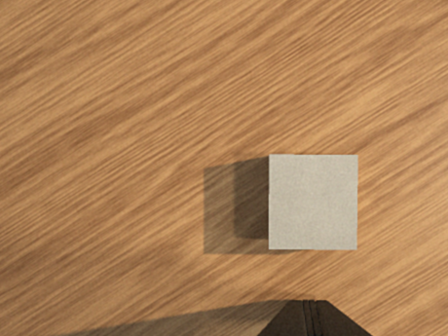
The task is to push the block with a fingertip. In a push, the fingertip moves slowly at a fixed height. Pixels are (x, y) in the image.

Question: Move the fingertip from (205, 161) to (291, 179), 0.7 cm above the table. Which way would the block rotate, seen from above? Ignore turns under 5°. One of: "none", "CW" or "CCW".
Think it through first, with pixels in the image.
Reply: In the image, it goes mostly right.
The center of mass is at (311, 199).
The push's line passes above the center of mass.
Pushing right, above the center of mass, turns it clockwise.
Answer: CW
